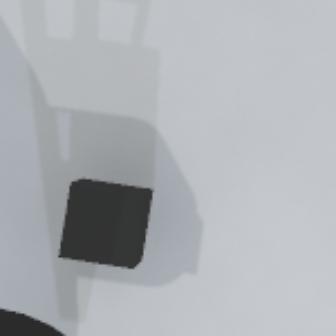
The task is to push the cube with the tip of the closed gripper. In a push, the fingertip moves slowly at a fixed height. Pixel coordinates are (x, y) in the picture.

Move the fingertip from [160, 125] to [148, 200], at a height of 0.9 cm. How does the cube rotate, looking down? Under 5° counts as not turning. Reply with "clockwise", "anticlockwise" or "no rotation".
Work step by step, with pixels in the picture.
In the picture, it goes mostly down.
The center of mass is at [107, 222].
The push's line passes right of the center of mass.
Pushing down, right of the center of mass, turns it clockwise.
Answer: clockwise
